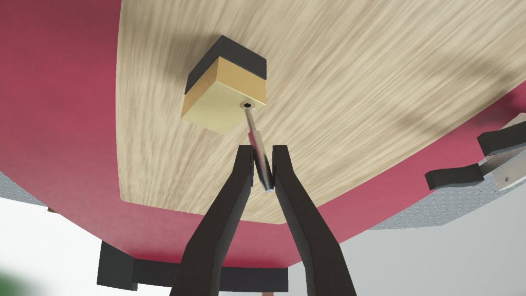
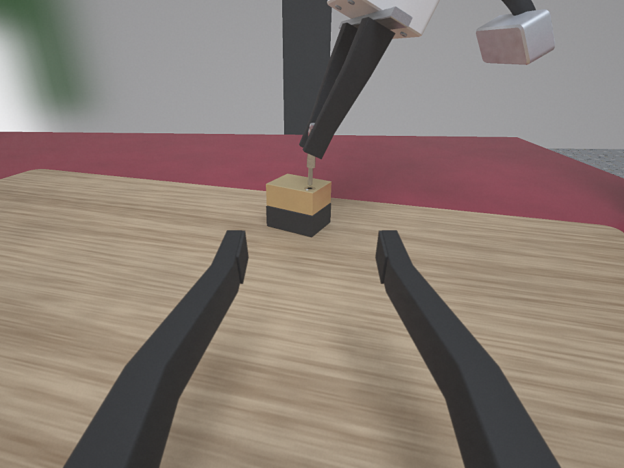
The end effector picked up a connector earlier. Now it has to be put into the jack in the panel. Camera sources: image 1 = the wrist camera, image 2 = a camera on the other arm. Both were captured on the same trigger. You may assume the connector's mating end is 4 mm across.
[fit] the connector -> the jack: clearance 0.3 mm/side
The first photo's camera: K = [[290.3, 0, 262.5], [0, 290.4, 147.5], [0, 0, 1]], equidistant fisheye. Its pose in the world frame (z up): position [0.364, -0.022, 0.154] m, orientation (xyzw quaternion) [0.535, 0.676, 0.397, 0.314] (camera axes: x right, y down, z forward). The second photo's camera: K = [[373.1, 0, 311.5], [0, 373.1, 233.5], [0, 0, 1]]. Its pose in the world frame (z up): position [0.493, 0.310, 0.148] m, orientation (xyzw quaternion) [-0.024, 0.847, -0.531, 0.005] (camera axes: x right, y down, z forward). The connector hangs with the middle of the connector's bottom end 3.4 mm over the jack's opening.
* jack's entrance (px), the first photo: [247, 105]
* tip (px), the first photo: [247, 109]
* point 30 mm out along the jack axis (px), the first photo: [246, 147]
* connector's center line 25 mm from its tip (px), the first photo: [256, 143]
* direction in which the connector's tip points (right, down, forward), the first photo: [-0.24, -0.85, 0.46]
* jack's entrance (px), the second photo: [309, 188]
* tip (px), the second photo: [310, 184]
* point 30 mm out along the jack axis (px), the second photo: [310, 154]
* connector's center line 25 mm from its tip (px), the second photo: [311, 158]
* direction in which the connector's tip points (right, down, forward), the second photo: [-0.05, 0.77, 0.64]
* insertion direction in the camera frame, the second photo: [-0.02, 0.90, 0.44]
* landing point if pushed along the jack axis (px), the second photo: [309, 188]
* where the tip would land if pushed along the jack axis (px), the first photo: [247, 105]
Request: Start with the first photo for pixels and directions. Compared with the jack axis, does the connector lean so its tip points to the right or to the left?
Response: left
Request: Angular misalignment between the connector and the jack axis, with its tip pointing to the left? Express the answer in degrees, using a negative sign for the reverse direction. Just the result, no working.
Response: 14
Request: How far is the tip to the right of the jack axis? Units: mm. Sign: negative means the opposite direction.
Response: 0.0
